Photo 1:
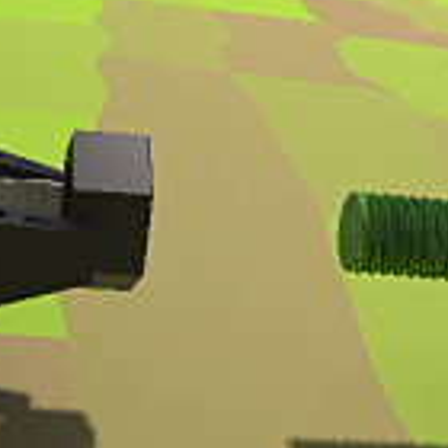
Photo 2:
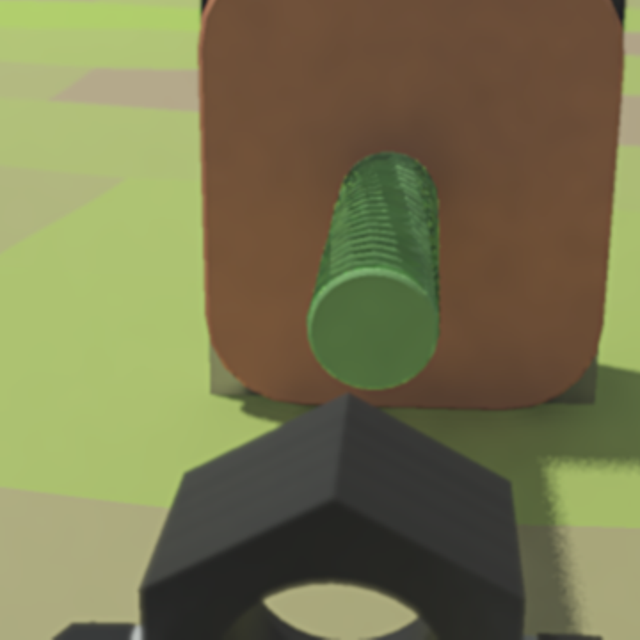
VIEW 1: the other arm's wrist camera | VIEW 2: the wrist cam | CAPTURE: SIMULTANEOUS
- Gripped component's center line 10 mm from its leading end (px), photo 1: [67, 209]
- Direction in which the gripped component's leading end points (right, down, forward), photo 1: [0.97, 0.05, 0.22]
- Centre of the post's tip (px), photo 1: [349, 231]
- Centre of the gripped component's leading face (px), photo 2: [347, 554]
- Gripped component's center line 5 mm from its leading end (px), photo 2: [340, 614]
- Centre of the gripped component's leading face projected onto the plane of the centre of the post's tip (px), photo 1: [349, 231]
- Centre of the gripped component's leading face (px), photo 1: [140, 214]
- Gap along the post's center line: 29.5 mm
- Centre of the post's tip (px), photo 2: [372, 332]
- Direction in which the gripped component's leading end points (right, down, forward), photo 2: [0.00, -0.26, 0.97]
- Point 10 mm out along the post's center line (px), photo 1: [280, 225]
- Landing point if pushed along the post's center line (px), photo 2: [373, 331]
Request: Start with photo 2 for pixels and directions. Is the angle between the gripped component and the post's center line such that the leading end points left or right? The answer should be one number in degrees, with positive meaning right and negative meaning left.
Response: 0.0
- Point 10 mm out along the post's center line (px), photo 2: [366, 390]
